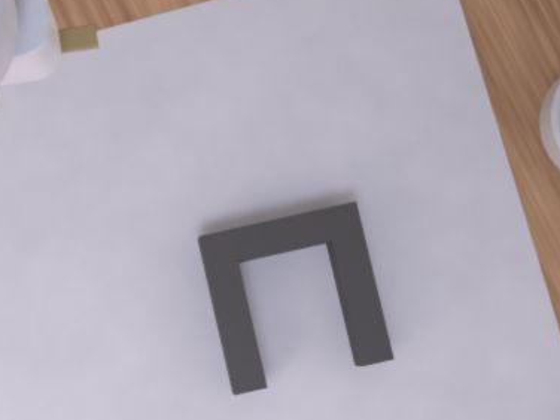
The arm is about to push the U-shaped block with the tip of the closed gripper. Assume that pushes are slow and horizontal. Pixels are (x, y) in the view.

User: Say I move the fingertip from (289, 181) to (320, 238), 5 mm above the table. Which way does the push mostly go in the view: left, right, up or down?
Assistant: down

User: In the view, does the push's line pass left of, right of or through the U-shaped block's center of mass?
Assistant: Right of it

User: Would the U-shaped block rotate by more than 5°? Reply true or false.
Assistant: true
